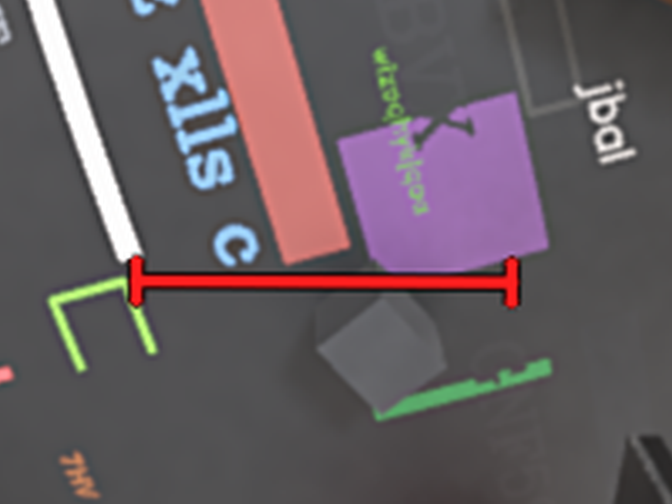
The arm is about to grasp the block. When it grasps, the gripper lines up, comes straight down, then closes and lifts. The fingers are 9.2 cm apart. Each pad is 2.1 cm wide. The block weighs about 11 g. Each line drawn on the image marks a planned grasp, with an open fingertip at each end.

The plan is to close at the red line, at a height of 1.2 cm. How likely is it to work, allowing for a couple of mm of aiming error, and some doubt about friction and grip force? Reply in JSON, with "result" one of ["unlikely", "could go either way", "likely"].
{"result": "unlikely"}
